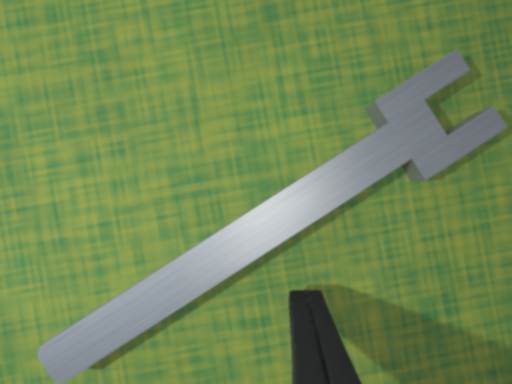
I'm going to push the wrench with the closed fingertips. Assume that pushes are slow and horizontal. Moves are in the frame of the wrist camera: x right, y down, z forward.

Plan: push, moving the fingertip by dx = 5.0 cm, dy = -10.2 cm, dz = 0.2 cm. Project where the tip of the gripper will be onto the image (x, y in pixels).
(406, 82)

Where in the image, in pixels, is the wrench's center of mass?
(285, 212)

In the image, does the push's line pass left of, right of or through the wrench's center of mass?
Right of it

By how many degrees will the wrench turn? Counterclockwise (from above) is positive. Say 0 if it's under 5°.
16
